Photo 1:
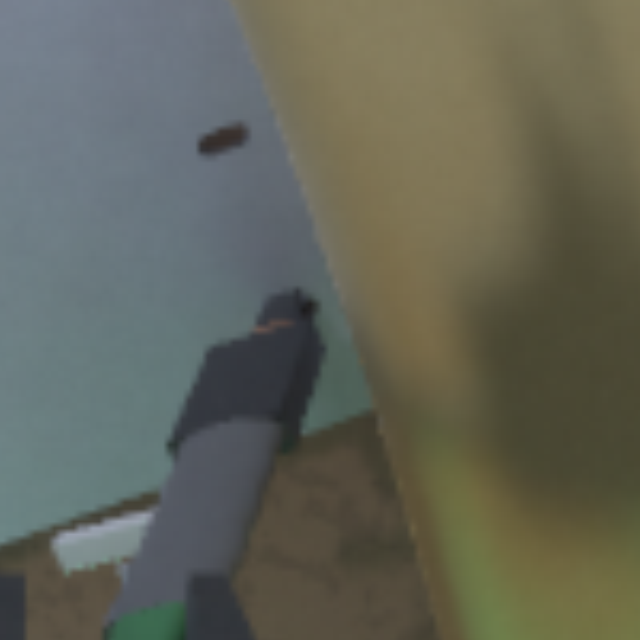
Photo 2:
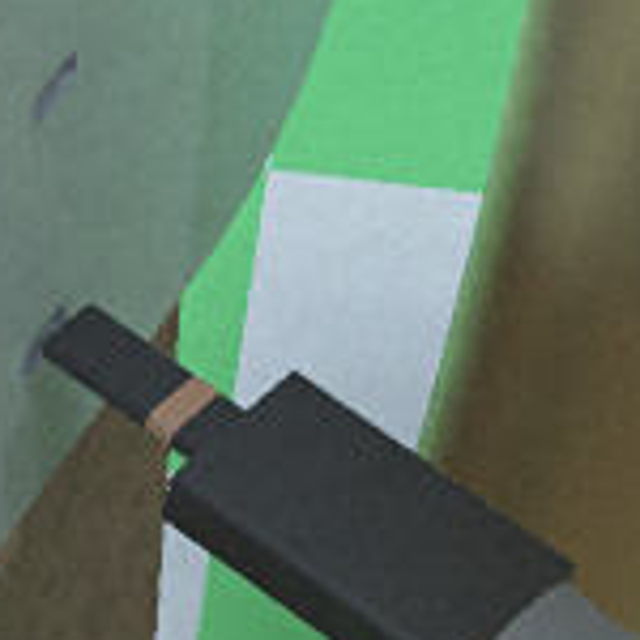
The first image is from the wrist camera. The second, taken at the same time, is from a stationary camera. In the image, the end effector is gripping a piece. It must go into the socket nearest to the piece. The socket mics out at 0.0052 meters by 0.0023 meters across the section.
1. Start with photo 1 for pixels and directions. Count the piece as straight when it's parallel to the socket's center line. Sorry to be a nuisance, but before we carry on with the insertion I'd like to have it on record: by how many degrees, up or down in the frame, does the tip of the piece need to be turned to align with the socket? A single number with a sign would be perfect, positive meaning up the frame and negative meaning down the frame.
-10.6°
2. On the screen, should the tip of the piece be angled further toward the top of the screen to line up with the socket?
No
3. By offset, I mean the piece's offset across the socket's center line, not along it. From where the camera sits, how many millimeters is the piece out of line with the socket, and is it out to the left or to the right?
1 mm, to the left
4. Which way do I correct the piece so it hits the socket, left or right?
right
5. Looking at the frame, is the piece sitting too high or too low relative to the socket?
Too high
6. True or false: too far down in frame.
False
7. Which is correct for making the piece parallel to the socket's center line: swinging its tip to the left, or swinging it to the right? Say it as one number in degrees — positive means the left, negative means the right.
8.9
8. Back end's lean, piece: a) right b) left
b
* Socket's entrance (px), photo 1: [293, 313]
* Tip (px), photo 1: [285, 299]
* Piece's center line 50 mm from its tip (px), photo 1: [182, 573]
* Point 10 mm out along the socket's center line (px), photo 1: [294, 340]
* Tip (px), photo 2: [66, 329]
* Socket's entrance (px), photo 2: [44, 343]
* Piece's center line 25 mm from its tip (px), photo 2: [435, 590]
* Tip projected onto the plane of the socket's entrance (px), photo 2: [43, 320]
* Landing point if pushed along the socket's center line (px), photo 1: [285, 296]
